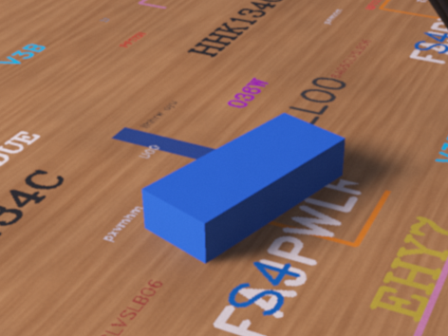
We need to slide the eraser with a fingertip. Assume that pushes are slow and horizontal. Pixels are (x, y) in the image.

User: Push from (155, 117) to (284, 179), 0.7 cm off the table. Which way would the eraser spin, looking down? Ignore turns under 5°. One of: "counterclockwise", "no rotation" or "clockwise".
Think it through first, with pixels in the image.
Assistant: In the image, it goes mostly right.
The center of mass is at (248, 181).
The push's line passes above the center of mass.
Pushing right, above the center of mass, turns it clockwise.
Answer: clockwise
